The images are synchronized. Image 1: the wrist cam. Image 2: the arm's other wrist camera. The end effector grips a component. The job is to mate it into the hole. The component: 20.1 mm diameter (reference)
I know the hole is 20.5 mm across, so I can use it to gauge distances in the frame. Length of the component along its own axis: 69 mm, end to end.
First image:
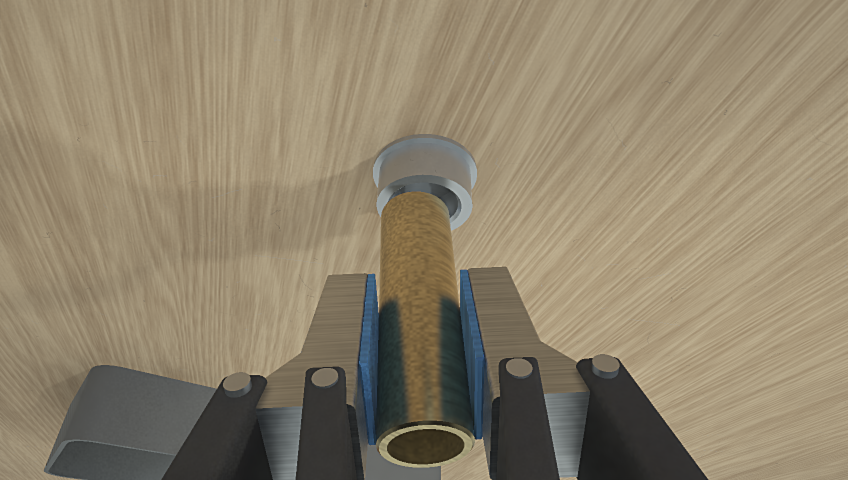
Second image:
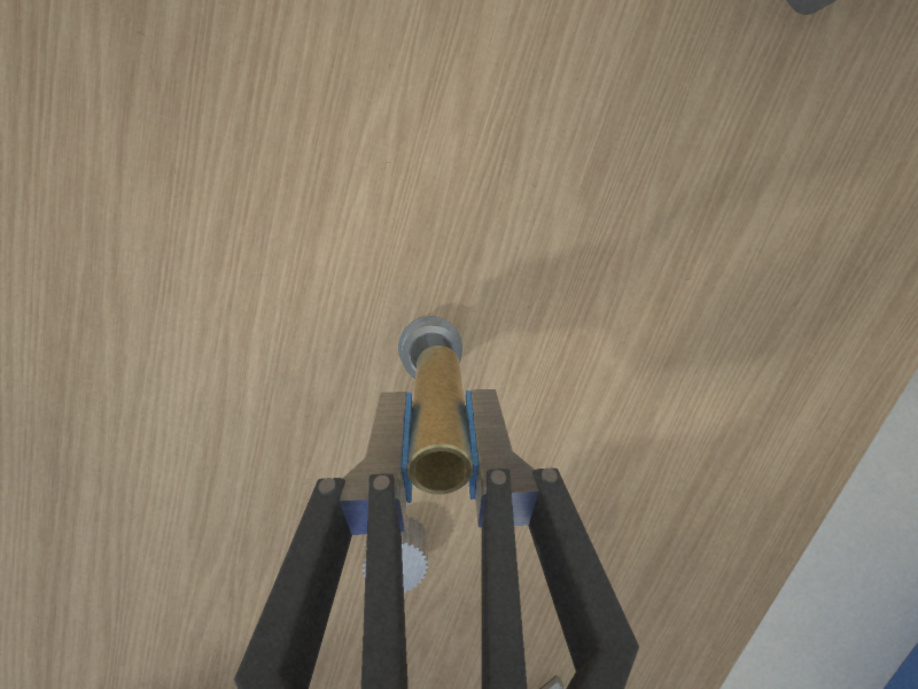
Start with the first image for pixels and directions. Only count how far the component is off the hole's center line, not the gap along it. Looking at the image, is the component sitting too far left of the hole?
Yes

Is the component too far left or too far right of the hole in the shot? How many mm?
Left, 2.7 mm

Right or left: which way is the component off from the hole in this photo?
It's off to the left.

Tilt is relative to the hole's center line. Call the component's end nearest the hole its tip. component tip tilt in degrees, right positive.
-3

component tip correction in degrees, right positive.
3

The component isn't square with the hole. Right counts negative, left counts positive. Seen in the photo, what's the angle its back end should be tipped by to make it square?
3°

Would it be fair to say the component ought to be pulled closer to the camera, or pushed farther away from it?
pushed

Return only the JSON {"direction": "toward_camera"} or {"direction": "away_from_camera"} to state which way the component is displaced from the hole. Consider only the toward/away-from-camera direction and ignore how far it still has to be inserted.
{"direction": "toward_camera"}

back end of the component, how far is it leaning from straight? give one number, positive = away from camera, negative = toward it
-10°

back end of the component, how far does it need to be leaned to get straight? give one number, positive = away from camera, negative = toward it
+10°

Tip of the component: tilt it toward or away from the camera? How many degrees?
Toward, 10°
